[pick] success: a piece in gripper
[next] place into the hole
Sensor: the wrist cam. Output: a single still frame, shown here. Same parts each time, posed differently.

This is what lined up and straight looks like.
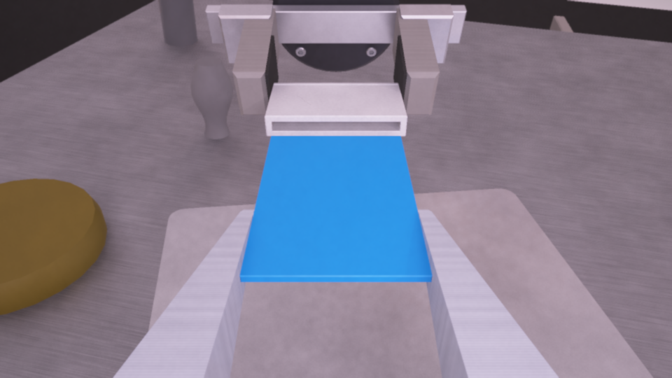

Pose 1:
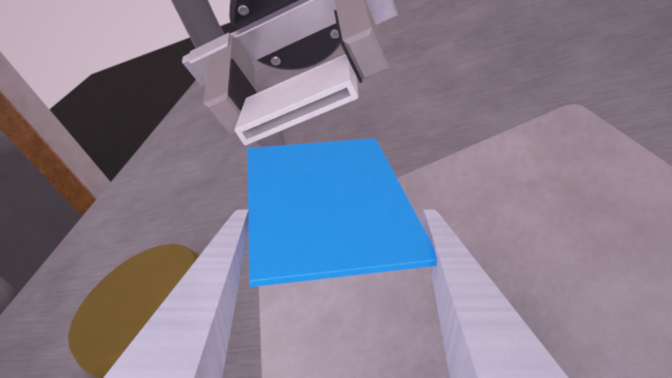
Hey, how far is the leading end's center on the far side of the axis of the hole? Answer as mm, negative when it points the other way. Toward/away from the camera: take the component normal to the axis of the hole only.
-2

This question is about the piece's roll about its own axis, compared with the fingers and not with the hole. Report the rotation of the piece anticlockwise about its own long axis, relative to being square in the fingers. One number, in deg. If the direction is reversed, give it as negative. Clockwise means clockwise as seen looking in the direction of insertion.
0

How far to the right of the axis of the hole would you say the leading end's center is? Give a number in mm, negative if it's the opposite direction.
8

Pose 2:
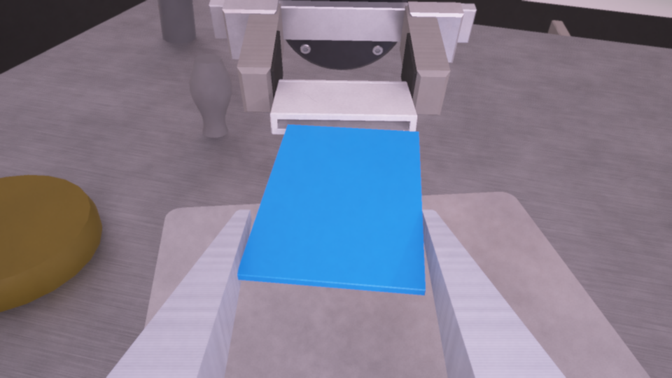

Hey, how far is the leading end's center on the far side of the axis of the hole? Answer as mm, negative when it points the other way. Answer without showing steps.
0

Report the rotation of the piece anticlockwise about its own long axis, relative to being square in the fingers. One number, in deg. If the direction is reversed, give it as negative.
0

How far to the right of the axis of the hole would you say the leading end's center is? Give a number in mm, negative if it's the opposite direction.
3

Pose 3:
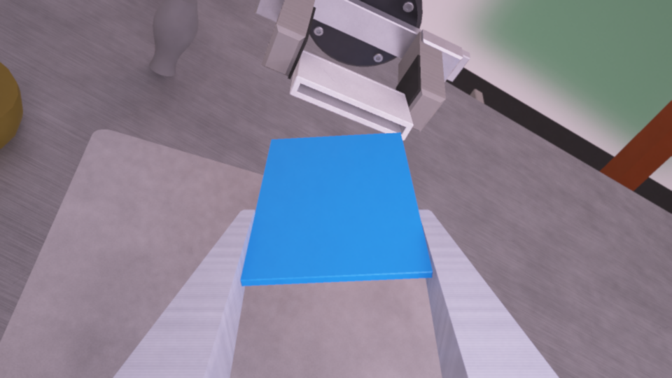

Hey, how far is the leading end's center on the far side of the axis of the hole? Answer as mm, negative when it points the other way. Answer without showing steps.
-3

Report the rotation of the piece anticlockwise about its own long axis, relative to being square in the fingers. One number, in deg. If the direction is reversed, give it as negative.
4

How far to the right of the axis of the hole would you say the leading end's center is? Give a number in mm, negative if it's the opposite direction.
-6

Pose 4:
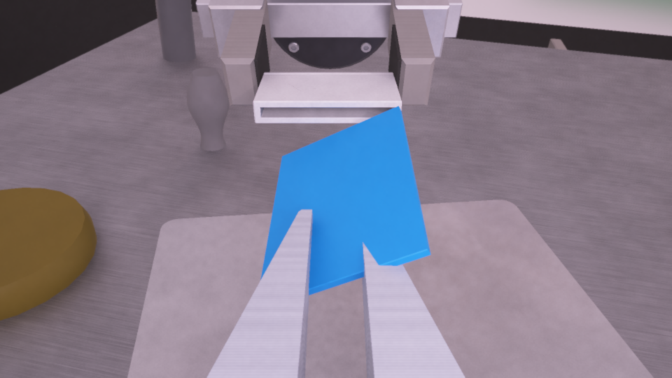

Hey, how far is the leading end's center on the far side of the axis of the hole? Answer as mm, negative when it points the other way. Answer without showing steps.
6

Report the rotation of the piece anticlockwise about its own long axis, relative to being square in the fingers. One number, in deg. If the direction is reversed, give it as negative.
27

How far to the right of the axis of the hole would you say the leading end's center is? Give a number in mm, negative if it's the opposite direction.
4

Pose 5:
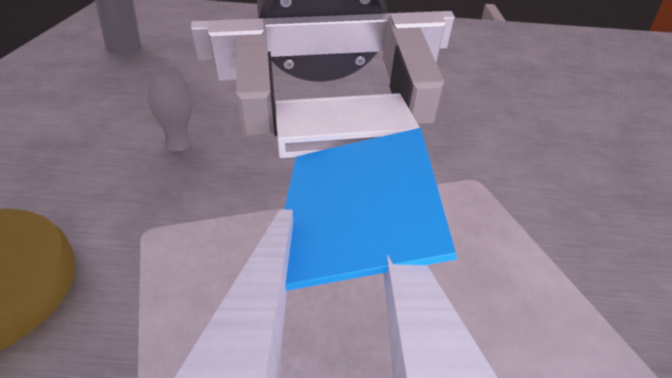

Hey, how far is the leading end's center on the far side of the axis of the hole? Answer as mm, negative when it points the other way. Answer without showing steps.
-1

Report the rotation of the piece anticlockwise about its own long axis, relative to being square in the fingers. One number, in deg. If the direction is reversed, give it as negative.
15

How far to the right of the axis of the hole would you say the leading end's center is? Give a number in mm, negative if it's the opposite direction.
2

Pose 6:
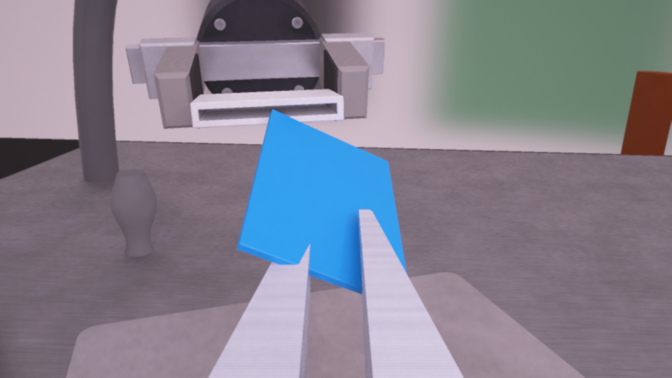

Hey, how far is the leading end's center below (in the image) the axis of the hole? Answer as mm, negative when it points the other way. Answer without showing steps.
9

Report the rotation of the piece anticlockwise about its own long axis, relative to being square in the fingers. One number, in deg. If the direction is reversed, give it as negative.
-27

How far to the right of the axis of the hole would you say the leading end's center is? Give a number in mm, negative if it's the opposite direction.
20

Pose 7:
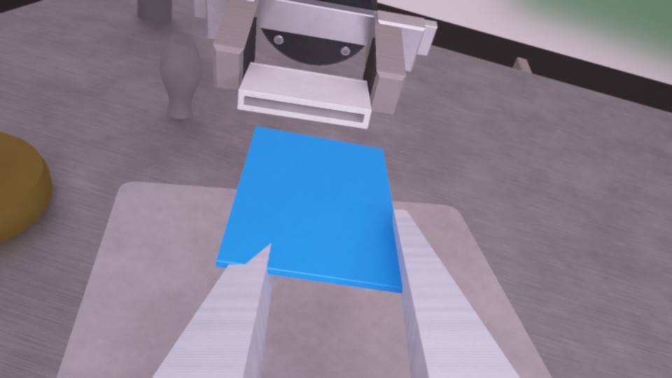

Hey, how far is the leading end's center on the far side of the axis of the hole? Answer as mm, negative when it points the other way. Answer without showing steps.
1

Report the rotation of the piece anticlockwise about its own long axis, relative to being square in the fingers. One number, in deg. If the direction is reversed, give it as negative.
-12

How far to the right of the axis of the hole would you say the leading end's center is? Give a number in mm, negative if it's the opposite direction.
6
